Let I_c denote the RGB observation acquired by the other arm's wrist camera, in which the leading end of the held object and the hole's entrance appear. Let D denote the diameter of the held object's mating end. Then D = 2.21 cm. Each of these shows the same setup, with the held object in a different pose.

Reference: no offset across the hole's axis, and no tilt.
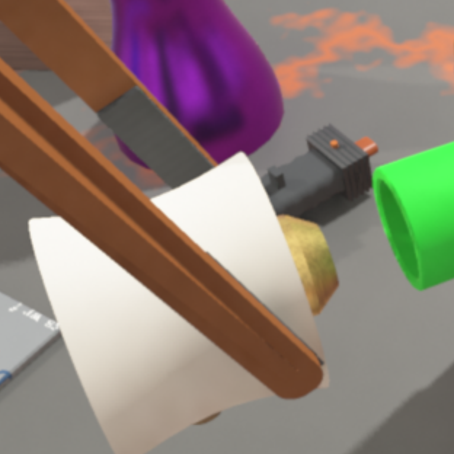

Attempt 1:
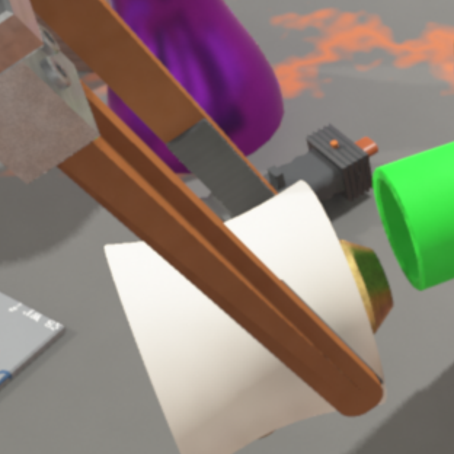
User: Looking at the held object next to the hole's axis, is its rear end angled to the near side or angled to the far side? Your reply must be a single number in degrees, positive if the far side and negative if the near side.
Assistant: 0
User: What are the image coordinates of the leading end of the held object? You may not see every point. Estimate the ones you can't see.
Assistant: x=381, y=278
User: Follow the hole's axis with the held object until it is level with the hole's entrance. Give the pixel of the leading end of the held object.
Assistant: x=403, y=269

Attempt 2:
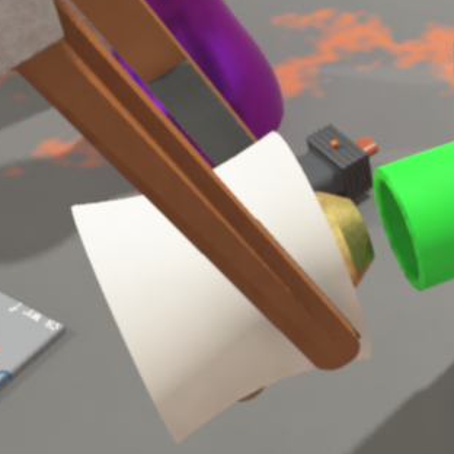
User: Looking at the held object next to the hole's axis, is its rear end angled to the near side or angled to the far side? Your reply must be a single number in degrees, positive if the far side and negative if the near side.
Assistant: 0
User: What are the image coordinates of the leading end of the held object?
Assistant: x=360, y=229
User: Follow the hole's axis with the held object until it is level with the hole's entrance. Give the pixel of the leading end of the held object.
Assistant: x=390, y=219

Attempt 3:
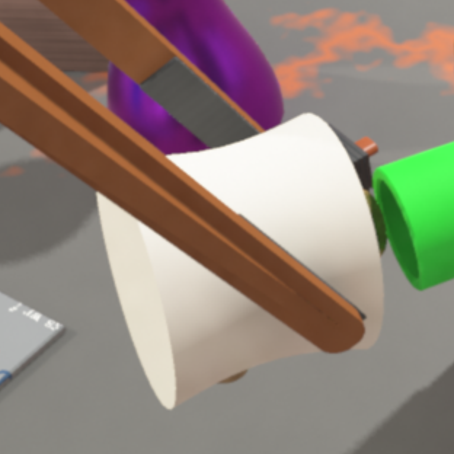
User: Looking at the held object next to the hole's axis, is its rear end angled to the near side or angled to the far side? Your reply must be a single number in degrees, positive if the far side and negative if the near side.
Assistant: -10
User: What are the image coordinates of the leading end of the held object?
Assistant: x=373, y=222
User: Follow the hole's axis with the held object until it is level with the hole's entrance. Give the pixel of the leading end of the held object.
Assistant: x=387, y=217

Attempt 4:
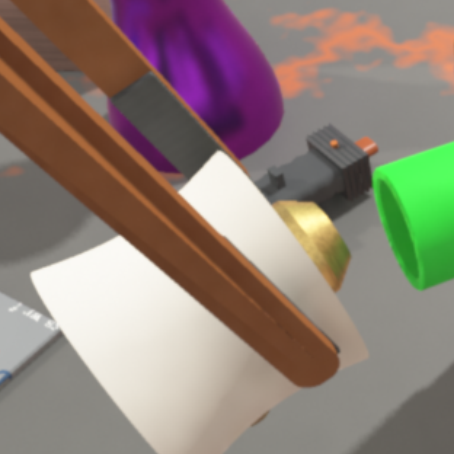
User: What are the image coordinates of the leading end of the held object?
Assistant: x=331, y=230
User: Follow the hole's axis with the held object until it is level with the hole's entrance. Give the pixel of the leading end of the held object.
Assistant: x=393, y=208

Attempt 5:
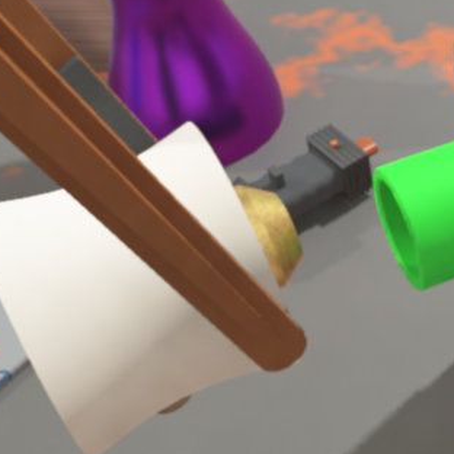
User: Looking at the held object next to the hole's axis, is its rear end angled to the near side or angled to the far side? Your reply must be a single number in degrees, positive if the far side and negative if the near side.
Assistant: -2
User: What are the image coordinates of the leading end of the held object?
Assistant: x=287, y=224
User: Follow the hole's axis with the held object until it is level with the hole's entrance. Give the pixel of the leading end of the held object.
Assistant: x=391, y=189

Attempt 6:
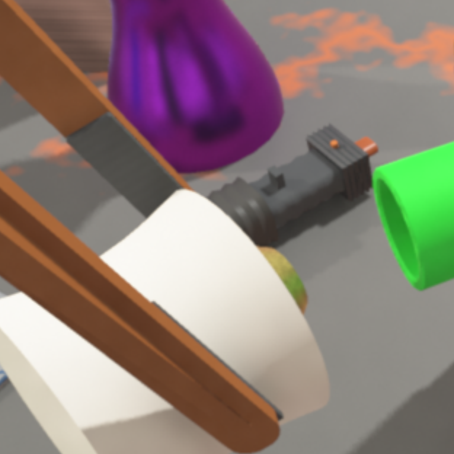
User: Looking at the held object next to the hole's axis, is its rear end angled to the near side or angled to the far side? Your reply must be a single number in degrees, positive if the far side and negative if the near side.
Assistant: -13
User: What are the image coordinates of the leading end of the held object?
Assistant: x=286, y=277
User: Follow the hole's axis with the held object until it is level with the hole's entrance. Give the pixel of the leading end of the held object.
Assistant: x=403, y=235

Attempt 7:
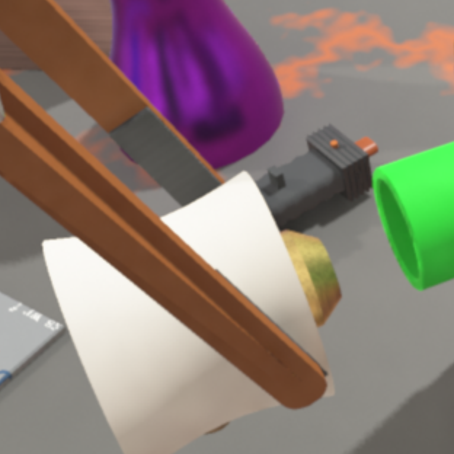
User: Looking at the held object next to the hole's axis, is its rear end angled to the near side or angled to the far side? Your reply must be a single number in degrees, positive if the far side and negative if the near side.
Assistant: 0
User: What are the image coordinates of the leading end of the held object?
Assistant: x=329, y=268
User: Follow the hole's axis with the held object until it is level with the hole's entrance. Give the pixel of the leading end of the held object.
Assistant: x=394, y=245
